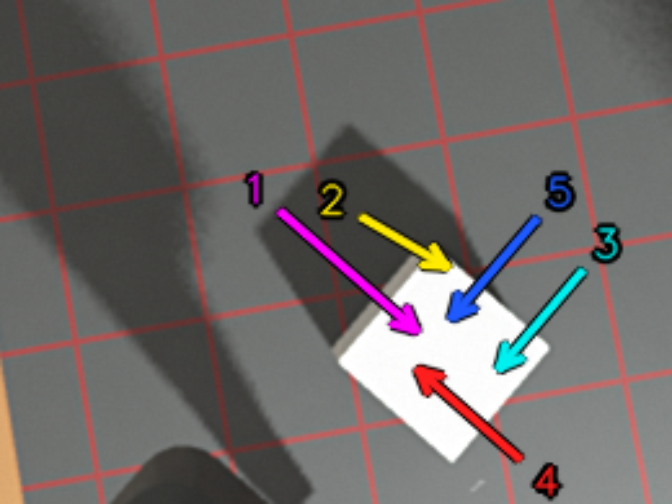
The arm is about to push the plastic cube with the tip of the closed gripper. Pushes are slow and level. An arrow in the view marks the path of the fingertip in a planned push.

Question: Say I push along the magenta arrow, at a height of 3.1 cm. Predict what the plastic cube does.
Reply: It slides along with almost no turn.
